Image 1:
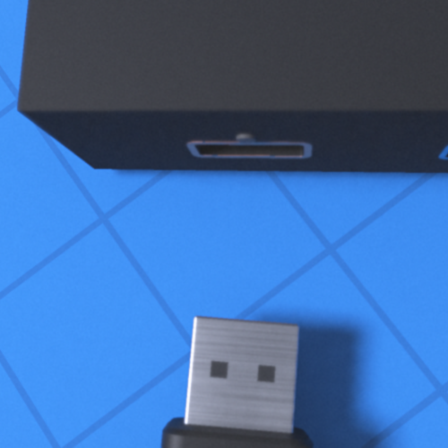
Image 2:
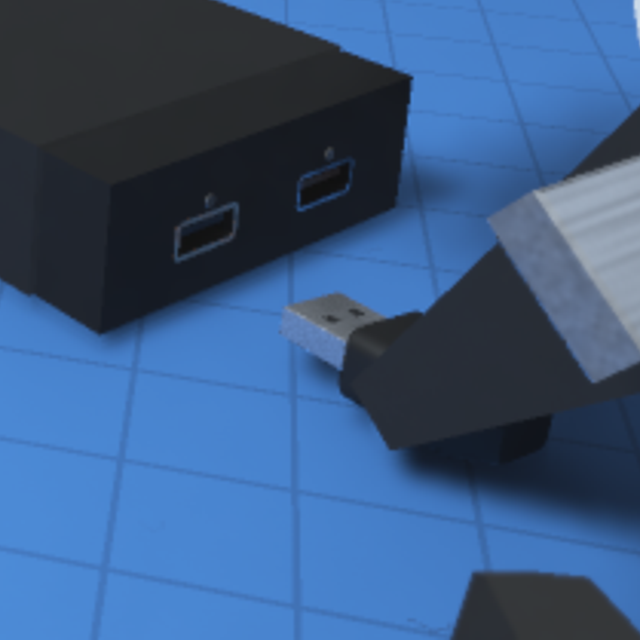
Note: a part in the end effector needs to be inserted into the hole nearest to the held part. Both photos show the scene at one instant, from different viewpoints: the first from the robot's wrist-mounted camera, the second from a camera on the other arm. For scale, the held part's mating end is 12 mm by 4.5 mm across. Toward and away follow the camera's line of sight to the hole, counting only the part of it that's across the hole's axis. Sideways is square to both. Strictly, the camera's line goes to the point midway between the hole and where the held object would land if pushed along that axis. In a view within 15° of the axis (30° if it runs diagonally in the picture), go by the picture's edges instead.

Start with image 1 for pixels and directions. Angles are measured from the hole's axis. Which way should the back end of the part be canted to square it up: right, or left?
It should be canted right.
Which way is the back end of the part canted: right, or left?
It's canted left.
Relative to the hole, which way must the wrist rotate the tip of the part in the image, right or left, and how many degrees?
Left, 3 degrees
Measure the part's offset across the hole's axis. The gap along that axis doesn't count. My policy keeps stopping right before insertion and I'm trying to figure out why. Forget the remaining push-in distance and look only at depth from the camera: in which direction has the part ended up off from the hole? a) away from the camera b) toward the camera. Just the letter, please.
a
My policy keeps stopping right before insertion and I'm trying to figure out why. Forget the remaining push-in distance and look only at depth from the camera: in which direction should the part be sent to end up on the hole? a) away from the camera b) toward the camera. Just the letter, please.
b
